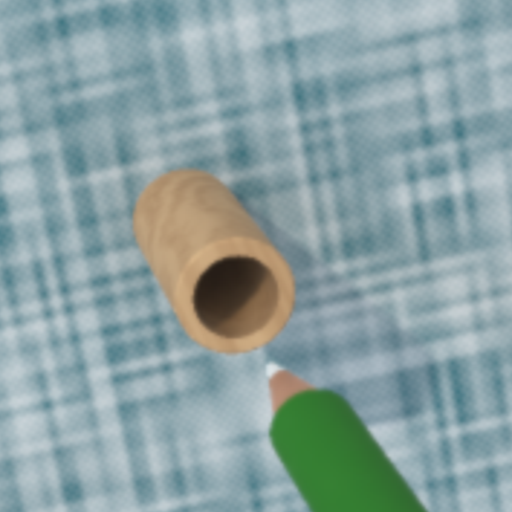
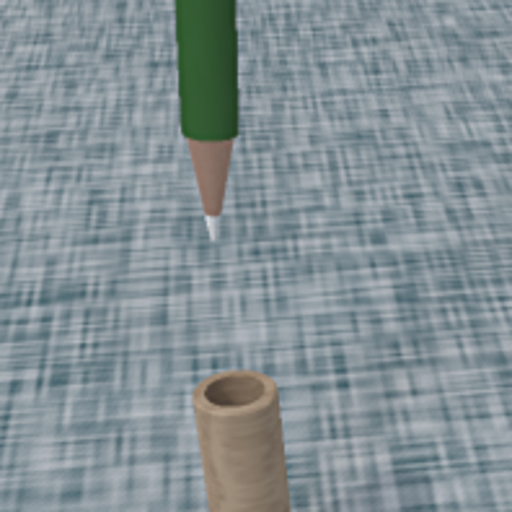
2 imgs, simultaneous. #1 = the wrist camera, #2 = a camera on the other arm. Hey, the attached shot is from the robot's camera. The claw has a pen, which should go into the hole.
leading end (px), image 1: (271, 366)
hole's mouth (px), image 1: (235, 297)
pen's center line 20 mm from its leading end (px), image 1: (316, 433)
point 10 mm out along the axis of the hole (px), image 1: (249, 317)
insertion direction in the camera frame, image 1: [0.00, -0.30, 0.95]
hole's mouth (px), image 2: (235, 390)
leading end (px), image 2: (213, 239)
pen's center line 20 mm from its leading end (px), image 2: (209, 124)
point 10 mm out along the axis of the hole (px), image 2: (229, 343)
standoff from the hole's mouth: 31.1 mm
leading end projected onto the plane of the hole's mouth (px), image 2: (233, 394)
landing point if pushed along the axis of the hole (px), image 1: (226, 296)
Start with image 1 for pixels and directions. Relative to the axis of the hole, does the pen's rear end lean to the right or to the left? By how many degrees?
right, 3°
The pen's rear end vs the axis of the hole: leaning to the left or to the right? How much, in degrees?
right, 3°
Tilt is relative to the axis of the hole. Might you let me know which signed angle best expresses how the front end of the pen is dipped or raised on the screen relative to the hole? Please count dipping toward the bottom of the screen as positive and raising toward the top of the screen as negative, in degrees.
-4°
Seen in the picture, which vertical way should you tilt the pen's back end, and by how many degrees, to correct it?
Up, 4°
